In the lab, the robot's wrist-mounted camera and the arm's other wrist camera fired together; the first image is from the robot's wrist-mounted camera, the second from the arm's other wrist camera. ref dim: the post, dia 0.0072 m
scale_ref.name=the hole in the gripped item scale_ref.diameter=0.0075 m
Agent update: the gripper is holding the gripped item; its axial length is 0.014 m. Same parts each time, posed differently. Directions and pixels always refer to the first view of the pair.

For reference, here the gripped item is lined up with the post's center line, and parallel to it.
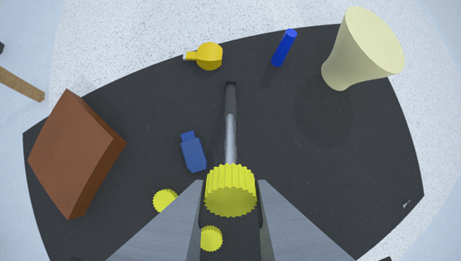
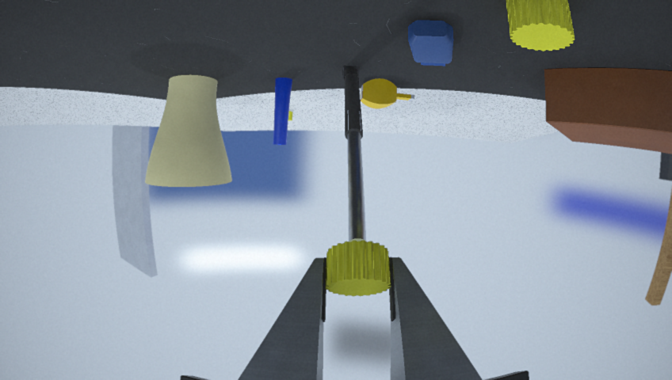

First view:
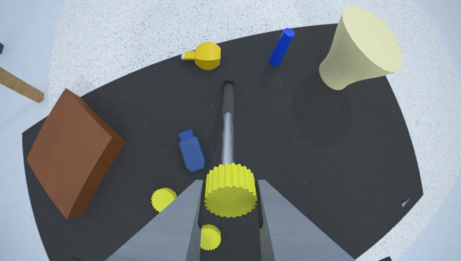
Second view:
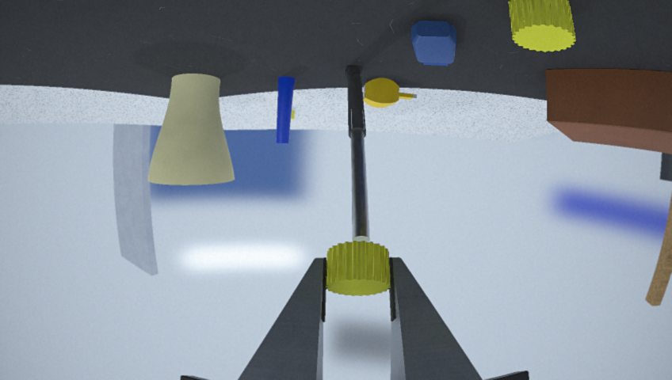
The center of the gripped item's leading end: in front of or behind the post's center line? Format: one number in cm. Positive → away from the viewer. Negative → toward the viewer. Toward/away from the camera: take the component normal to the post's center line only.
0.07
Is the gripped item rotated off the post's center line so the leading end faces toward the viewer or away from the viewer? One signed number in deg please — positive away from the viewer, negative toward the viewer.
1
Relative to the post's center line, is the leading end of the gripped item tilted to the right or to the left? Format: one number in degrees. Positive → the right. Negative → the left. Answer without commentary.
-1
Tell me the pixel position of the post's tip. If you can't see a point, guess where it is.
[227, 171]
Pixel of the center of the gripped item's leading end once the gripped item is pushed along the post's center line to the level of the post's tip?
[230, 172]

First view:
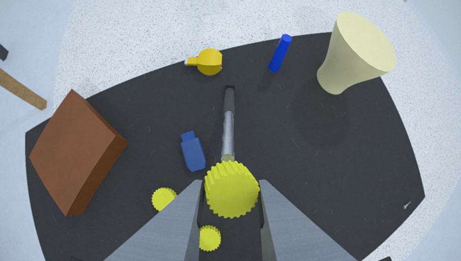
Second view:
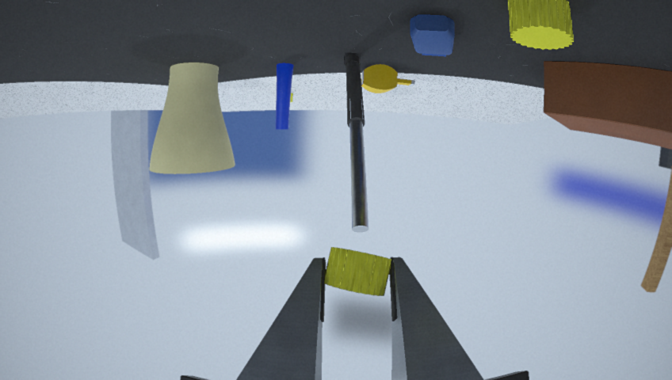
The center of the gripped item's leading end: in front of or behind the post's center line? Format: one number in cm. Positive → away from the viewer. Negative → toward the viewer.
0.52
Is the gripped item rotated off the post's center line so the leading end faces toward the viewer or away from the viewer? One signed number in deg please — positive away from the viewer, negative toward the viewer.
17
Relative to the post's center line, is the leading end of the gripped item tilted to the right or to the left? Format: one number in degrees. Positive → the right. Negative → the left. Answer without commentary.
-12
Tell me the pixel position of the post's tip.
[227, 159]
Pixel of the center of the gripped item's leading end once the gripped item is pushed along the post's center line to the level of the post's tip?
[228, 166]

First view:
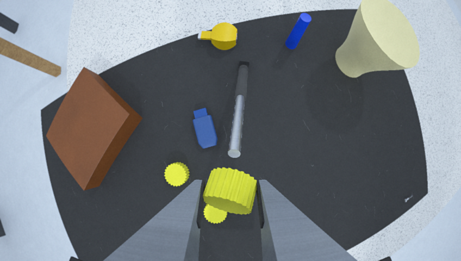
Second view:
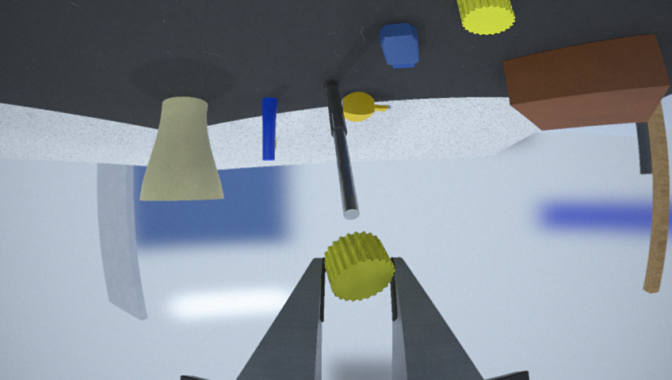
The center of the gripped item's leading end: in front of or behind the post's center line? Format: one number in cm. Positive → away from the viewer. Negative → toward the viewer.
-0.14
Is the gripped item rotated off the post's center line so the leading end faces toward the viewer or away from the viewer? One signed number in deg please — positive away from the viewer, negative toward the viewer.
-13
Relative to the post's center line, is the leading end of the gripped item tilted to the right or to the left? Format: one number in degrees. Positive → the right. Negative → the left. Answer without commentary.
9
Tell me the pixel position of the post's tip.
[234, 153]
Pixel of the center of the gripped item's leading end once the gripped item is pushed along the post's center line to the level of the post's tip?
[236, 152]

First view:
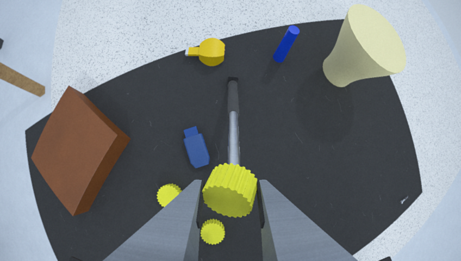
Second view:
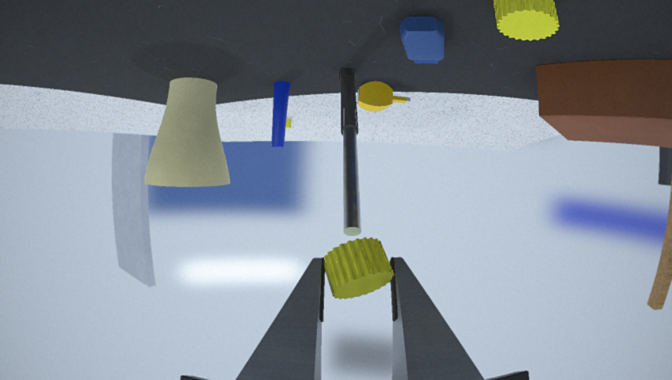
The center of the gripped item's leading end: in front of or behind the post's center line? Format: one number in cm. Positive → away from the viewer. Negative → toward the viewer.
-0.29
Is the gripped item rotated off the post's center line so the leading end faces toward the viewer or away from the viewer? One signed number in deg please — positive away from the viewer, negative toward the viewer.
1
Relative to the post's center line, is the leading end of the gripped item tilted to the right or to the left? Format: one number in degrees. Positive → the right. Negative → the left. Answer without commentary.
16
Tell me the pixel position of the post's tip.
[234, 172]
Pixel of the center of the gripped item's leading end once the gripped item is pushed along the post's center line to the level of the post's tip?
[234, 168]

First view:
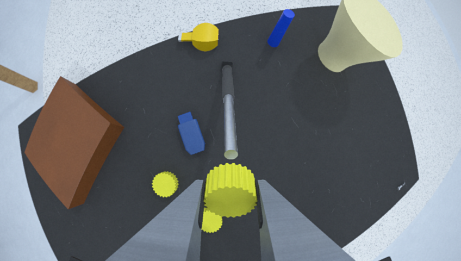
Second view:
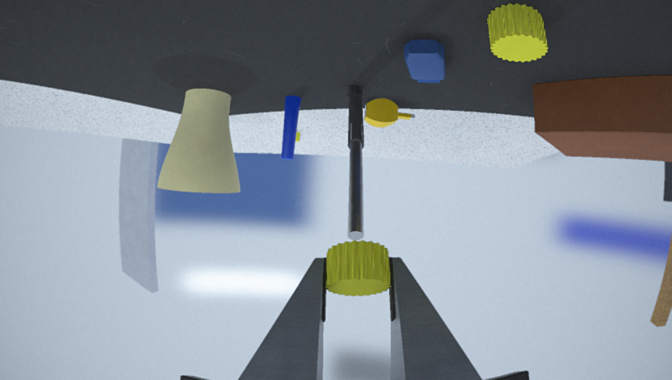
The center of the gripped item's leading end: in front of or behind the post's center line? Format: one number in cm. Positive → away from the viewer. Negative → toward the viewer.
0.63
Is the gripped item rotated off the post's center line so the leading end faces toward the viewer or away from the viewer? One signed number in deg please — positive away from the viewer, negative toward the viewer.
6
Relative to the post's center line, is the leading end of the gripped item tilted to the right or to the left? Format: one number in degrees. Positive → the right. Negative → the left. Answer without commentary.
2
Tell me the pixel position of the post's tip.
[231, 154]
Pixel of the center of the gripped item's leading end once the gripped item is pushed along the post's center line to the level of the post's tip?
[229, 162]
